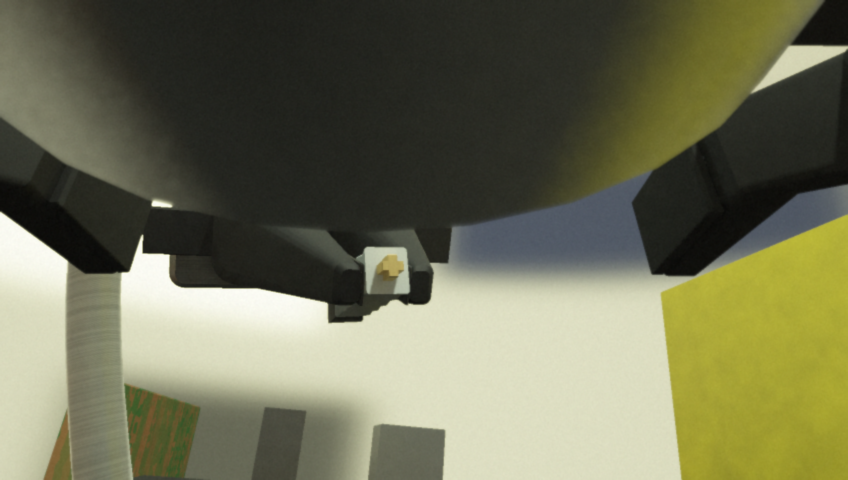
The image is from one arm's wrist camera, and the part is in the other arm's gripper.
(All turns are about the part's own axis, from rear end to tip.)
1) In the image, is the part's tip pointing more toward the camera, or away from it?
Toward
